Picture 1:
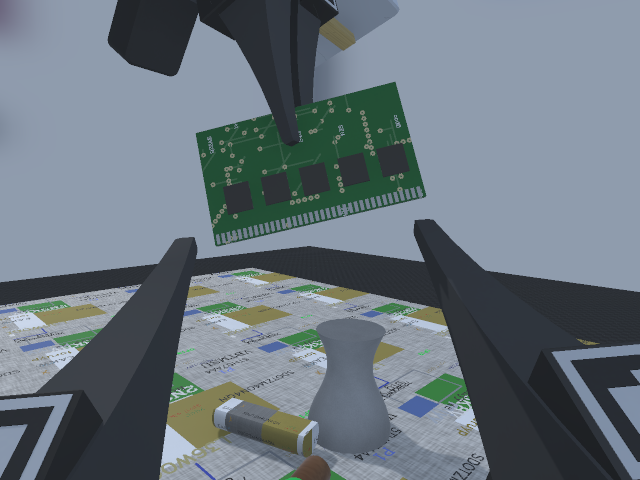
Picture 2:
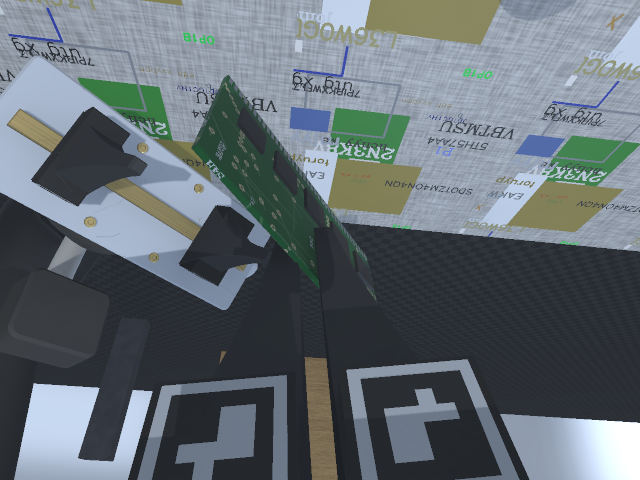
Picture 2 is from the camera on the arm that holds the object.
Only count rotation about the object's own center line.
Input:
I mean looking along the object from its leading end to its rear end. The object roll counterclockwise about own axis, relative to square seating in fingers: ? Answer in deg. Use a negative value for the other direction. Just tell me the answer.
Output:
-30
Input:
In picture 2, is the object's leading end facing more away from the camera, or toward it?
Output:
Away
